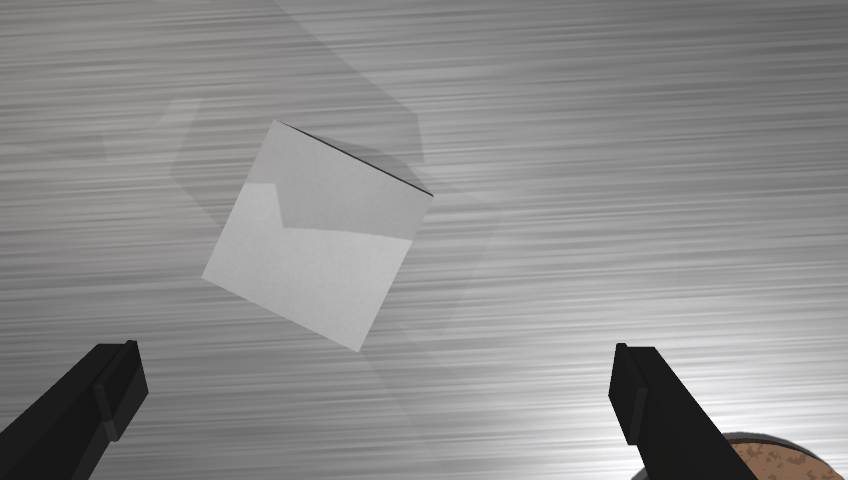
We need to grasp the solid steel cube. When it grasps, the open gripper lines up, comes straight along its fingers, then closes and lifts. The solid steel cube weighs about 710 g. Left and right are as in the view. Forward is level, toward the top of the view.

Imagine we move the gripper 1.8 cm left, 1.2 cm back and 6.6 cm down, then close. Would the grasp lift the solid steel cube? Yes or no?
No

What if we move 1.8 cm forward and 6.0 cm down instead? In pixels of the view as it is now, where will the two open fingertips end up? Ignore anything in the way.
[233, 244] and [551, 246]

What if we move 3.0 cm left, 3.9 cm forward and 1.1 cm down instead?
[18, 168] and [457, 170]

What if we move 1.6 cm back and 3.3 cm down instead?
[205, 390] and [571, 393]

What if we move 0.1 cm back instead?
[144, 369] and [611, 372]
